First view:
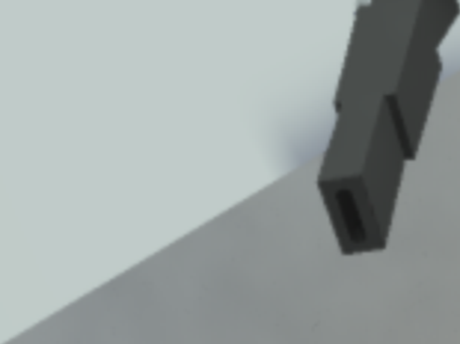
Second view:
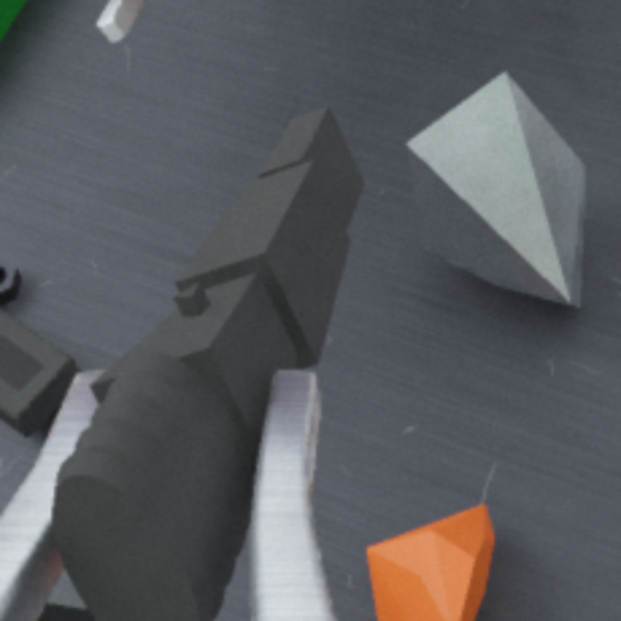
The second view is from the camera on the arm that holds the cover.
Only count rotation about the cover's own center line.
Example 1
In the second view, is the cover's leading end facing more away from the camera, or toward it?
Away
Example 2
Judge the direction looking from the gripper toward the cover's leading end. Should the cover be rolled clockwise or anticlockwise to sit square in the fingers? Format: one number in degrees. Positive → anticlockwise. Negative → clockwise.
-23
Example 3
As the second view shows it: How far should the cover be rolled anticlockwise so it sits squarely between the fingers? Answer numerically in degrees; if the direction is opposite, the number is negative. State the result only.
-23
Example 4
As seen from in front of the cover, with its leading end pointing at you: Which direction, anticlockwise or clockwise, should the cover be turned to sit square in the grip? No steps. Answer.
Anticlockwise
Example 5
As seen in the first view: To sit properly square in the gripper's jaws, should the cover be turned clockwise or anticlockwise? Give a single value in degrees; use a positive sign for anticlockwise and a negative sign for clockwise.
23
